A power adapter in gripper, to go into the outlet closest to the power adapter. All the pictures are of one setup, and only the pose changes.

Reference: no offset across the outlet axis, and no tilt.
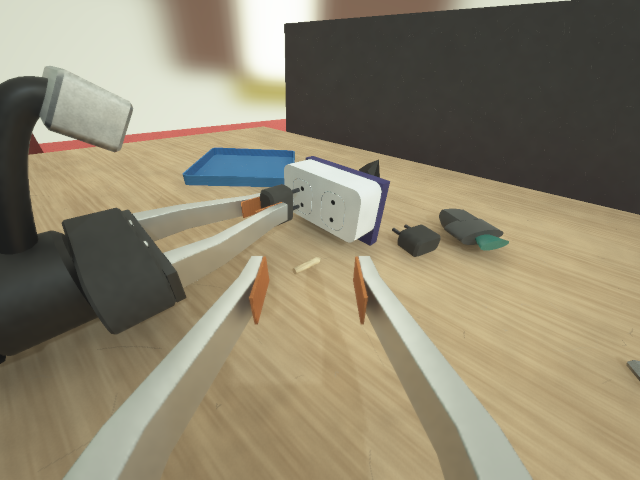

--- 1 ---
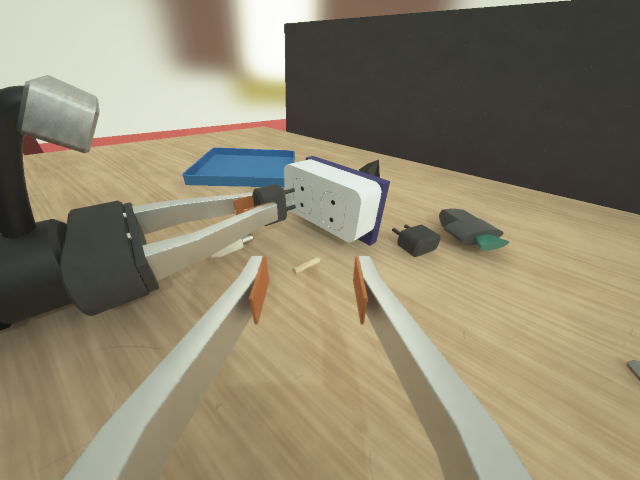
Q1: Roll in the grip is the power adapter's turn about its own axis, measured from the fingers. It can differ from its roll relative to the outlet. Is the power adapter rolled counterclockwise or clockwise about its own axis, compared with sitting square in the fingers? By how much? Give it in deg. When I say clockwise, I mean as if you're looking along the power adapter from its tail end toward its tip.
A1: counterclockwise, 3°

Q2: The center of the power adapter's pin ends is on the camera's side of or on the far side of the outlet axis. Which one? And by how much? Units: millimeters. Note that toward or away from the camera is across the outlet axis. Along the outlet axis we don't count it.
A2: far side, 2.9 mm

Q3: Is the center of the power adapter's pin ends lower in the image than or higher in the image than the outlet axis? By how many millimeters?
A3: higher, 1.3 mm
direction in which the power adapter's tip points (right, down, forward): [0.80, -0.33, 0.51]
